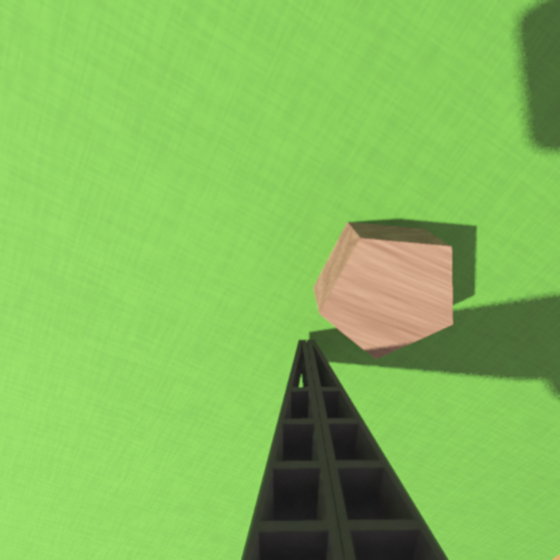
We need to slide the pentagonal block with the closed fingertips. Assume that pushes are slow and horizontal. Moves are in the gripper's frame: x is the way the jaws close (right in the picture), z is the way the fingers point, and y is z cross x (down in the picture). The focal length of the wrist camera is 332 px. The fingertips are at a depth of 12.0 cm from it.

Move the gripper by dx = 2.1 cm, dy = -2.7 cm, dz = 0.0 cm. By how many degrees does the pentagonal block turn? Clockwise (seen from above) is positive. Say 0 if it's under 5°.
0
